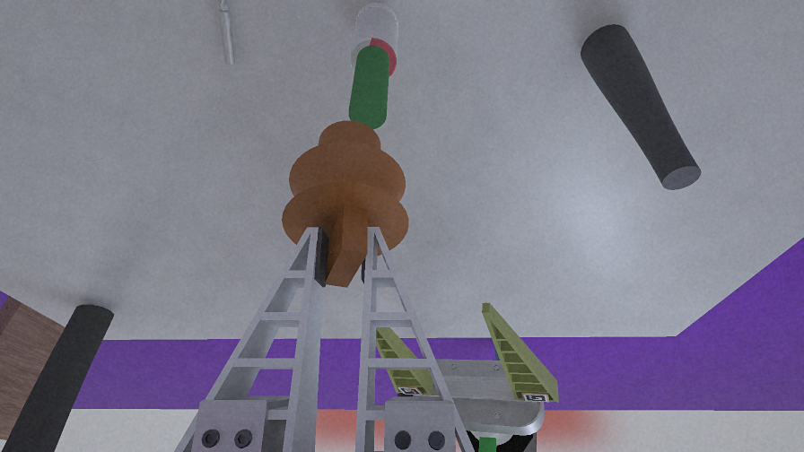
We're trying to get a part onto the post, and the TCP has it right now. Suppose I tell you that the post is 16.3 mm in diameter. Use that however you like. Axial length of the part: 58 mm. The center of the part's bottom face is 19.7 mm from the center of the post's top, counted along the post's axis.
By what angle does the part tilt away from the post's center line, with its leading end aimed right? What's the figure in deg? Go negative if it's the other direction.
-4

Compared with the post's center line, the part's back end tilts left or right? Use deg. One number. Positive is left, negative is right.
-4

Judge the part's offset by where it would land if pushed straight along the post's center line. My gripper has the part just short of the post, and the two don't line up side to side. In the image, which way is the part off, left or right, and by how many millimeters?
Left, 5.5 mm

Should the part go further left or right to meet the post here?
right

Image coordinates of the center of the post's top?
x=367, y=114

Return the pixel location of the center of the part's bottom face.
x=350, y=145

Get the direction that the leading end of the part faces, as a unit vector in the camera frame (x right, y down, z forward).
[-0.05, -0.78, 0.62]

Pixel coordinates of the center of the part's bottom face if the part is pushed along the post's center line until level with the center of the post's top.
x=354, y=114
